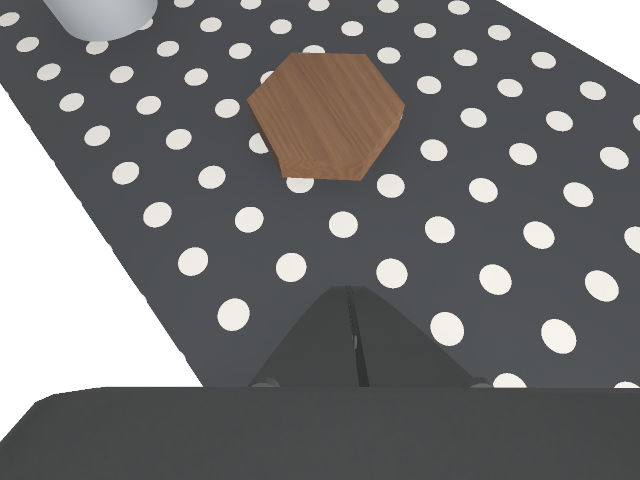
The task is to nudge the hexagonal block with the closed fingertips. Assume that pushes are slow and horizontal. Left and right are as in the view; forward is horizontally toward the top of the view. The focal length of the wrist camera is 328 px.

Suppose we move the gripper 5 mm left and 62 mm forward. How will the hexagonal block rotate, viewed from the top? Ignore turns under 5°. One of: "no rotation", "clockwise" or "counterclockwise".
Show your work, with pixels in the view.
The push goes from (347, 291) to (330, 136).
In the view, it goes mostly up.
The center of mass is at (325, 114).
The push's line passes through the center of mass.
Pushing up, through the center of mass, slides it with almost no turn.
Answer: no rotation
